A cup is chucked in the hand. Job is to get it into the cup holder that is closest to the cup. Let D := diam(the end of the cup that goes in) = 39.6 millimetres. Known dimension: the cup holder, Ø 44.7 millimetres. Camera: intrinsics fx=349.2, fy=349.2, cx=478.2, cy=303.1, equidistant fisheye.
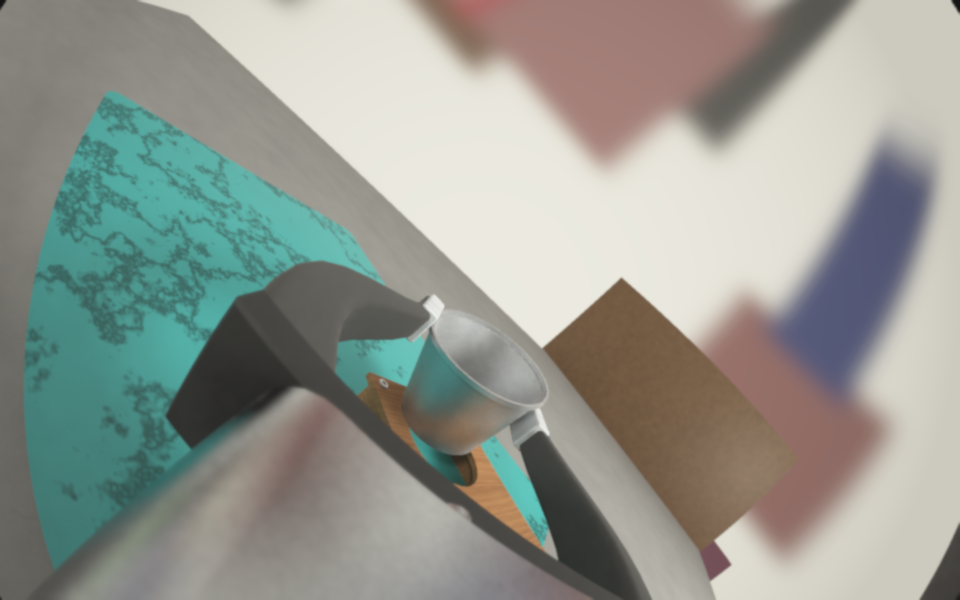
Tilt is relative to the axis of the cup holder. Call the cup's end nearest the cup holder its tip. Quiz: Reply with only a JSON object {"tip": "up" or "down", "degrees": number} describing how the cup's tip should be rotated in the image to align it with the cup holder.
{"tip": "up", "degrees": 10}

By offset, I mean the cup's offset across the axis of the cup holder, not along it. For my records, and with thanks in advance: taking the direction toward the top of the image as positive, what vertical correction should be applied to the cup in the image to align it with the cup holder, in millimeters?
-10.1 mm

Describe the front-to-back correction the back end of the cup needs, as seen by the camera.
Leaning away from the camera

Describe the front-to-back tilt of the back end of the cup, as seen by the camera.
Leaning toward the camera

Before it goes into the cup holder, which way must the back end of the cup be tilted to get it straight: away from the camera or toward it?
The back end must be tilted 14° away from the camera.
